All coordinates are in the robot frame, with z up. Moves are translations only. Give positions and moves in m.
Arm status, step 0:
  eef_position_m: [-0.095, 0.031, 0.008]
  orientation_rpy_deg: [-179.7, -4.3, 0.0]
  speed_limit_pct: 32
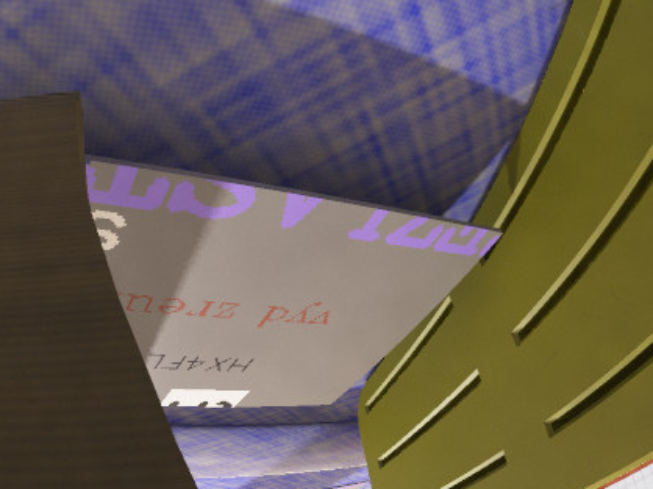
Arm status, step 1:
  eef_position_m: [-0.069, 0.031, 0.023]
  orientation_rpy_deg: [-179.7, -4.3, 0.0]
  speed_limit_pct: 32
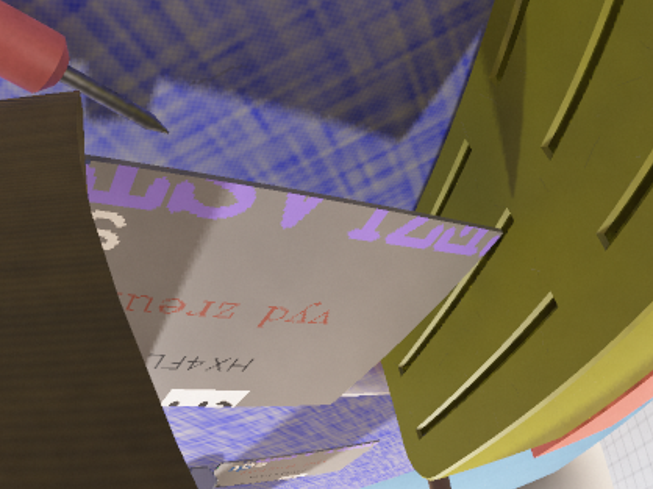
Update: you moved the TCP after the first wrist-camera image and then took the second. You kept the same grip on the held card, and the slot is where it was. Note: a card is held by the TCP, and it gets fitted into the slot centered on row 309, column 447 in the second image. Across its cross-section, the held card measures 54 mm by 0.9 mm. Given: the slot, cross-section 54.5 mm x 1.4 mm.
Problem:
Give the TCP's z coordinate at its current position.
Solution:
0.023 m
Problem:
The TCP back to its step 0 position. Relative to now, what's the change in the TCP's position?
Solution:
[-0.026, 0.000, -0.015]
